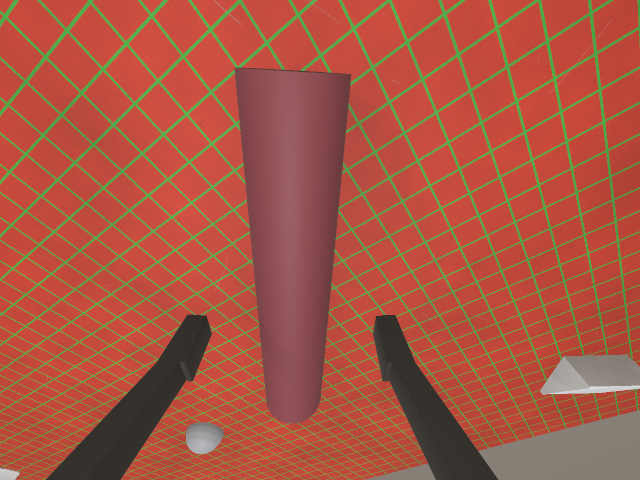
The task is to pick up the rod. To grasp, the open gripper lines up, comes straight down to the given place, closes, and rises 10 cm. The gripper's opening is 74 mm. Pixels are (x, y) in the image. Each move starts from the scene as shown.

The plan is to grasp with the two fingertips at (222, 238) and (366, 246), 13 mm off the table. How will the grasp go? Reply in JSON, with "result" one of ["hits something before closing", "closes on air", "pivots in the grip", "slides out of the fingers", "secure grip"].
{"result": "secure grip"}

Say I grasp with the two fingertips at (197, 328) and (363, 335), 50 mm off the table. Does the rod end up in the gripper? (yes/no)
no

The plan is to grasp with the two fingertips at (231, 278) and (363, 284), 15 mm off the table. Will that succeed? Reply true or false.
true
